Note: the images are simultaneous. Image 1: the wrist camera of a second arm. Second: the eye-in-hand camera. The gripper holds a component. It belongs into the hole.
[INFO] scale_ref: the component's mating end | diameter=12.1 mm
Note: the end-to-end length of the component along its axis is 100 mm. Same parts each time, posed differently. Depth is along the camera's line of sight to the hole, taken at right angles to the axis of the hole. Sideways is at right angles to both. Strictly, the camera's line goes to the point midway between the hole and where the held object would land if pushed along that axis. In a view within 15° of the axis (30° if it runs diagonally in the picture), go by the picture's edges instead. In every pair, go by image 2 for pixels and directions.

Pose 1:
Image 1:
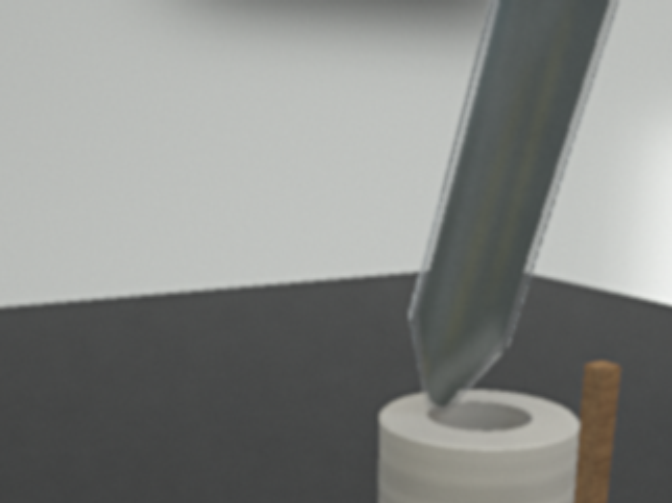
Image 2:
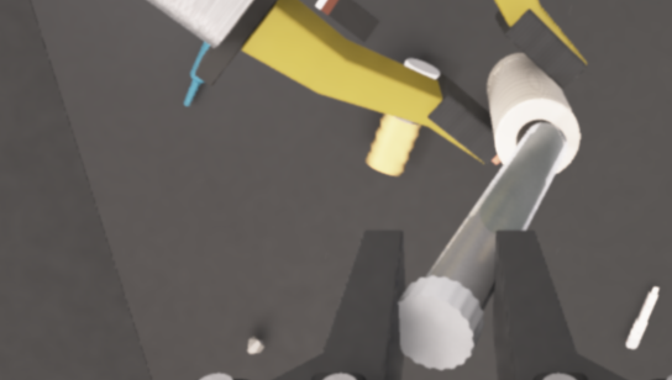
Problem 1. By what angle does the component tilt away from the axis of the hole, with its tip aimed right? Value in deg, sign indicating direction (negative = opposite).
17.9

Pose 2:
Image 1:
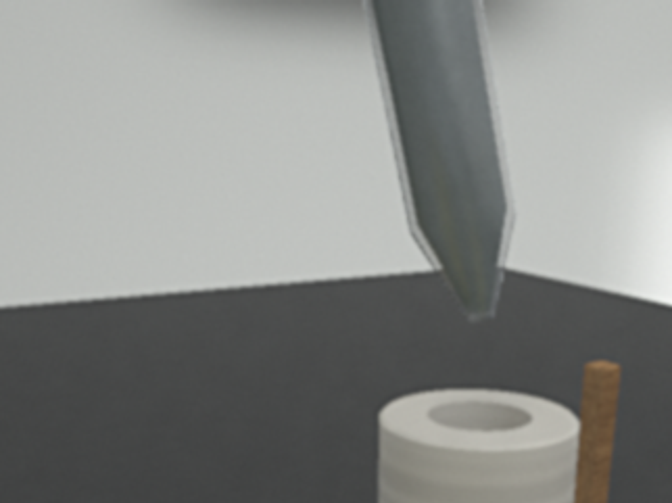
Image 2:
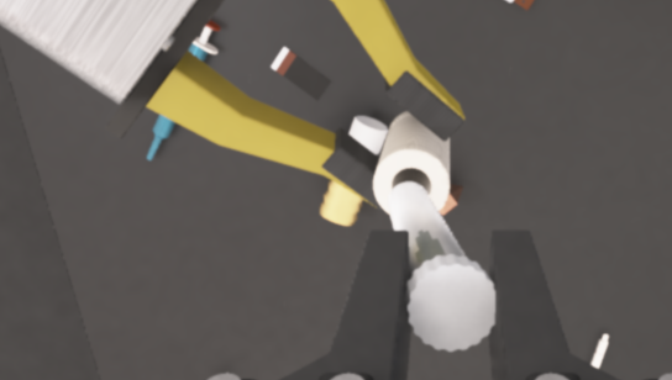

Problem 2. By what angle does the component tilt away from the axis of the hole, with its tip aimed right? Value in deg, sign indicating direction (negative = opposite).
-6.2

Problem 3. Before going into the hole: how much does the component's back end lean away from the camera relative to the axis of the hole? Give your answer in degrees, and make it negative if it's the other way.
-11.0

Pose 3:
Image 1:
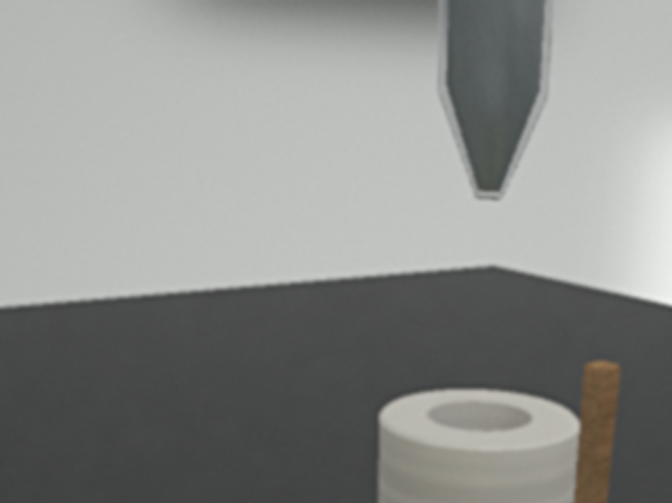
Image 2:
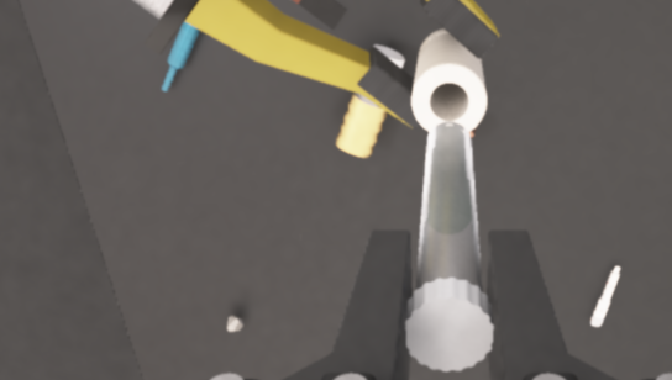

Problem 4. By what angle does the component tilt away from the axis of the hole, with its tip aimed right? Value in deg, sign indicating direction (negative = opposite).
0.0

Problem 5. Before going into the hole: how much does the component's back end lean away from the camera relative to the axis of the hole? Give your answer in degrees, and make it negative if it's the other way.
0.0
